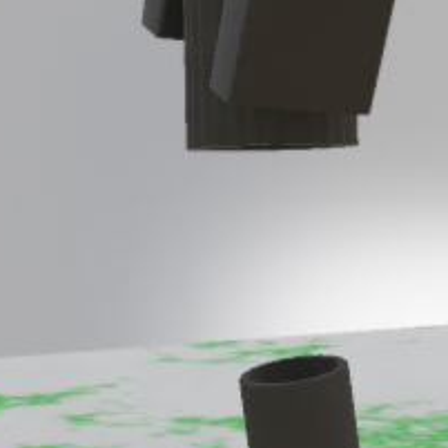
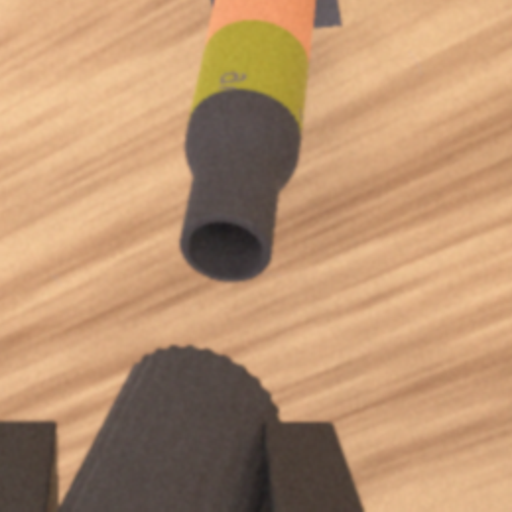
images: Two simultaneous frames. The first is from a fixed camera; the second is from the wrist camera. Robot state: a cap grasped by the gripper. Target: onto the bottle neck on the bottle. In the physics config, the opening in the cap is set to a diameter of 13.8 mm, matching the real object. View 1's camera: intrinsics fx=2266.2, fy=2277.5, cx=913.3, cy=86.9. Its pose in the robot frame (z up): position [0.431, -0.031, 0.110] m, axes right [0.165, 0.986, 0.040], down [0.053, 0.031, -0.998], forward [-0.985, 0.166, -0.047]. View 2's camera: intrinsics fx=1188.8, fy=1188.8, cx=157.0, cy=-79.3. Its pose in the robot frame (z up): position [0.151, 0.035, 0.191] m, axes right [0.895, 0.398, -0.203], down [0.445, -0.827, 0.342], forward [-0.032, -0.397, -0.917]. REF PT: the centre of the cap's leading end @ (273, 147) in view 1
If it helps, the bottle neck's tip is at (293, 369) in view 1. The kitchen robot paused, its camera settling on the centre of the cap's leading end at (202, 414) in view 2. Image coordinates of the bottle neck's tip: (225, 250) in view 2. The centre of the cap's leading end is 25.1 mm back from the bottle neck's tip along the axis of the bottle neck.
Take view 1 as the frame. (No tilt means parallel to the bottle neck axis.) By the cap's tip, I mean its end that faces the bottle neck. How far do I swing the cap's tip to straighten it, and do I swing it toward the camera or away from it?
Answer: 12°, away from the camera
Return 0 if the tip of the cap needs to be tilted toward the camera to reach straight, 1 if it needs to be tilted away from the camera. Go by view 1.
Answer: 1
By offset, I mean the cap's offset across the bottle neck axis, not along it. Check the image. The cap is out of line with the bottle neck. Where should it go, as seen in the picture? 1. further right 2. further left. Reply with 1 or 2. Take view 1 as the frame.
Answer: 2
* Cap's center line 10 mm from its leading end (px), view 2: (172, 483)
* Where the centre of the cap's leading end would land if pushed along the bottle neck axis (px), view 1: (302, 368)
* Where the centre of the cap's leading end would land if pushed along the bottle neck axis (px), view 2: (229, 245)
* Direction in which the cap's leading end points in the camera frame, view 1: [0.04, 1.00, -0.06]
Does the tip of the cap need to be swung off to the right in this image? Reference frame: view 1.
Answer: Yes.
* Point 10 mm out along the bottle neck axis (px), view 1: (281, 282)
